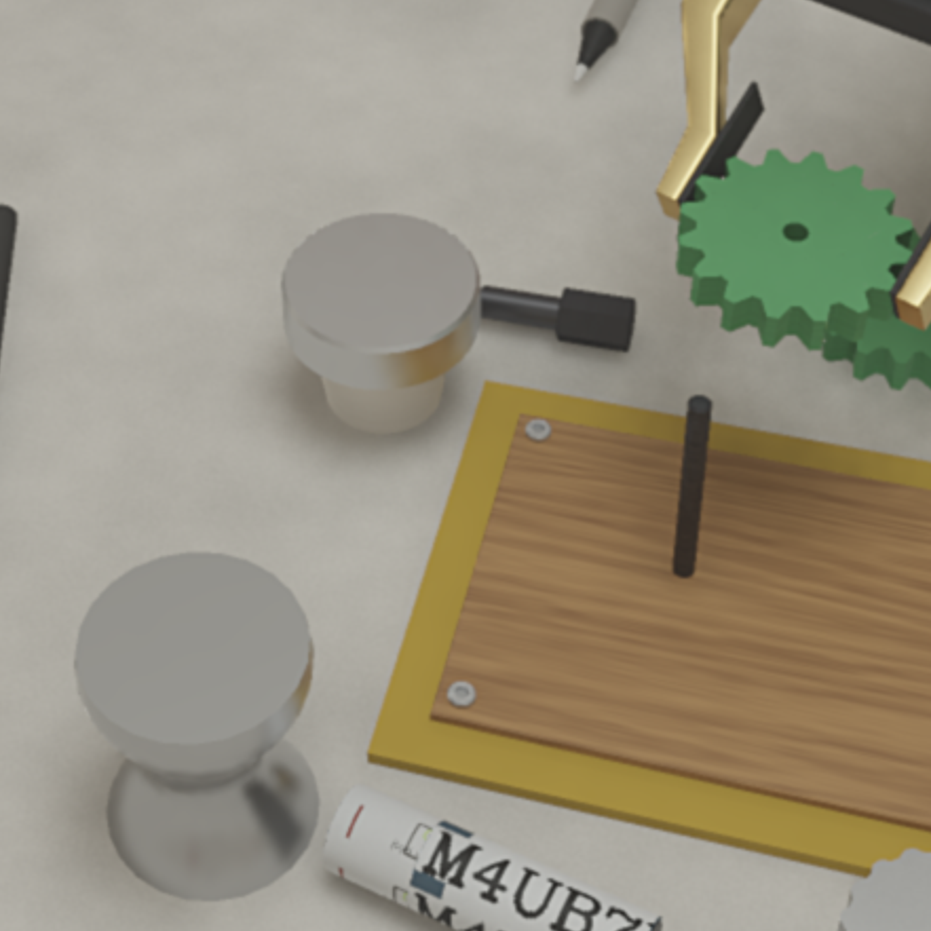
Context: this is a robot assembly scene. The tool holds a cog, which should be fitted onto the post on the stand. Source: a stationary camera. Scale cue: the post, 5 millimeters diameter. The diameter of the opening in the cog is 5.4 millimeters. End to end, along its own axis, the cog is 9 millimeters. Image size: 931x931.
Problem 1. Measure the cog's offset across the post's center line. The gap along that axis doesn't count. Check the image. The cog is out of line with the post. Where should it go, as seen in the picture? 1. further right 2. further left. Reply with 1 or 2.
2
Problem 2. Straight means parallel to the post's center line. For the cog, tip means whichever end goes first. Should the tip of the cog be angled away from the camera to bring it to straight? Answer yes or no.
no
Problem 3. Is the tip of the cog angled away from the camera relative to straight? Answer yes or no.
yes
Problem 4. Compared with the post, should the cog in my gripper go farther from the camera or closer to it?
It should go closer to the camera.
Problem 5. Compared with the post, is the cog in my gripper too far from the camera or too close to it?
It's too far from the camera.
